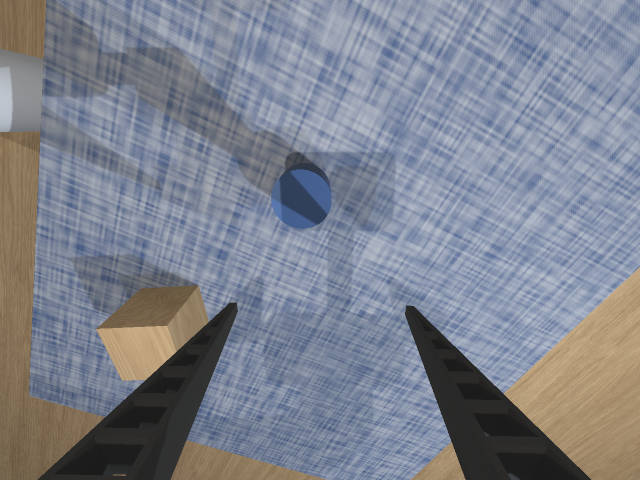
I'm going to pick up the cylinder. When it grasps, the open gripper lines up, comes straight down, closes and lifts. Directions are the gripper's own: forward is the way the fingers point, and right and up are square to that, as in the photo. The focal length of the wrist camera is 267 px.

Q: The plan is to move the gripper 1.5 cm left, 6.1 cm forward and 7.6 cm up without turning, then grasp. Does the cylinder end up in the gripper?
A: No.

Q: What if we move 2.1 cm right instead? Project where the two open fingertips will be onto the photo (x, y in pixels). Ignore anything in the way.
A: (271, 307) and (439, 310)

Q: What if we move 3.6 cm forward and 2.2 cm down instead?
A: (253, 301) and (389, 303)

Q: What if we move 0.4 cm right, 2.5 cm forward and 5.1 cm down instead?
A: (258, 339) and (392, 341)

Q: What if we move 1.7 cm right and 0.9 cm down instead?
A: (264, 318) and (429, 321)

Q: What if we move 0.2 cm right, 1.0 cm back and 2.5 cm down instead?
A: (240, 348) and (408, 351)

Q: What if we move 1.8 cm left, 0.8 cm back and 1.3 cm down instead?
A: (207, 331) and (377, 334)

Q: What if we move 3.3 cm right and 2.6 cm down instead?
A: (290, 339) and (449, 342)

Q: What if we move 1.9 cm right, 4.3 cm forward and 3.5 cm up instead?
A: (274, 232) and (421, 234)
